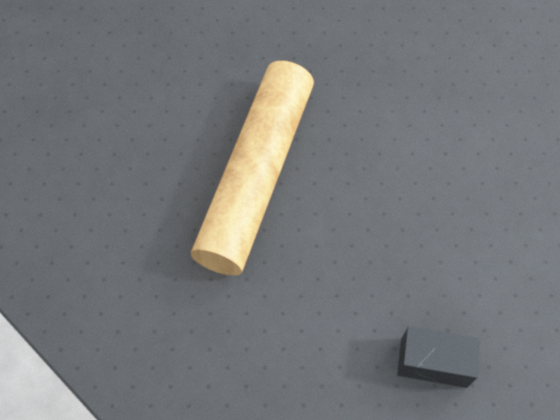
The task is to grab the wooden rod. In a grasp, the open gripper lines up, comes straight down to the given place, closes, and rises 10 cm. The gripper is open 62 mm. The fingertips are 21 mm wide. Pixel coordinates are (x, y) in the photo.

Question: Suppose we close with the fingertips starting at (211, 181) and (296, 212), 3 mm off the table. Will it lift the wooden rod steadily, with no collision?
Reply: Yes
